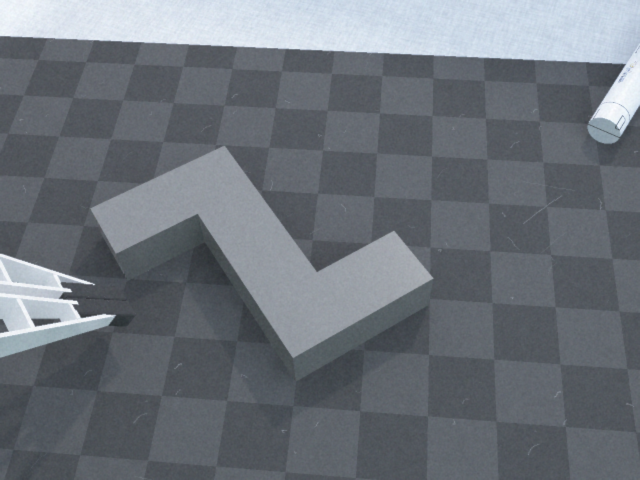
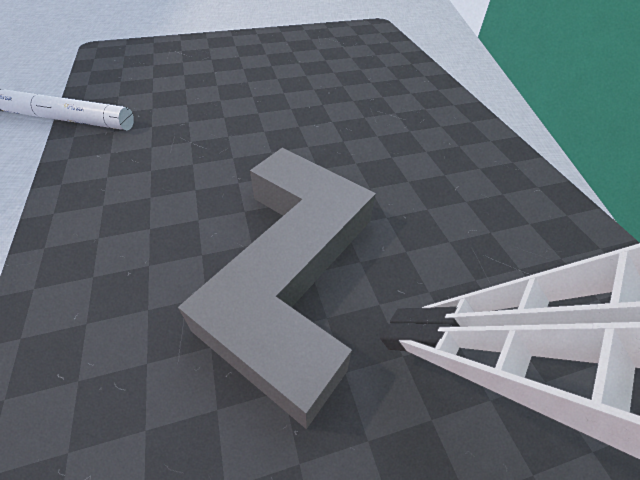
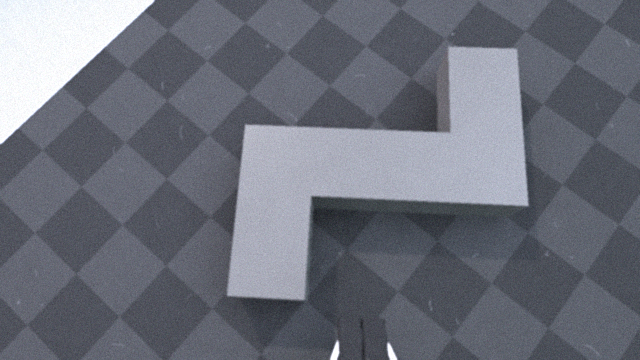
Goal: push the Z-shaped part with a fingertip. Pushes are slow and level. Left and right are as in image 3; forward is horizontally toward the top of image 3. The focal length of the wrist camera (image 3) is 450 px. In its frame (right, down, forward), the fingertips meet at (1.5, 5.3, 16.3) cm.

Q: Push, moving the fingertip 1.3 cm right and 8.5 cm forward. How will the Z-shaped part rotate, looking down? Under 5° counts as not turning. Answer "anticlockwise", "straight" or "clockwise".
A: straight

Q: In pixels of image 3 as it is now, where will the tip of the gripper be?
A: (388, 109)

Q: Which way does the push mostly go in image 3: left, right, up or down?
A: up

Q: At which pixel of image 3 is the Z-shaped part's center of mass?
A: (379, 172)

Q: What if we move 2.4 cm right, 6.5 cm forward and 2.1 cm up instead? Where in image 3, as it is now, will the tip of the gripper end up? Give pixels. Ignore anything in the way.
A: (428, 134)
